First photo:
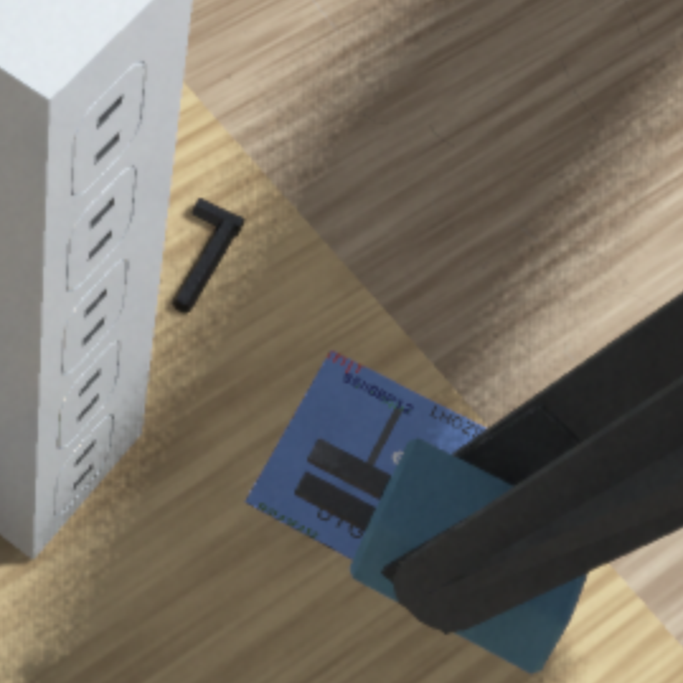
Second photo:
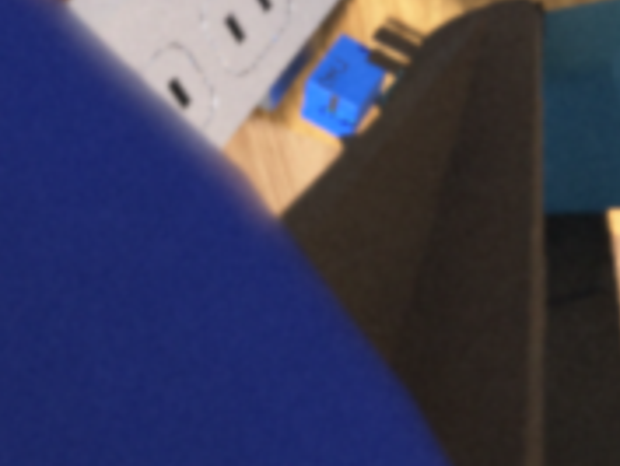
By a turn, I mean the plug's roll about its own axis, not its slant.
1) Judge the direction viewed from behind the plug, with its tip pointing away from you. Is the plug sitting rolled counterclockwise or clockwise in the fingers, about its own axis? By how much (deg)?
counterclockwise, 6 degrees

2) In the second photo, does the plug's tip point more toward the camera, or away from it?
away
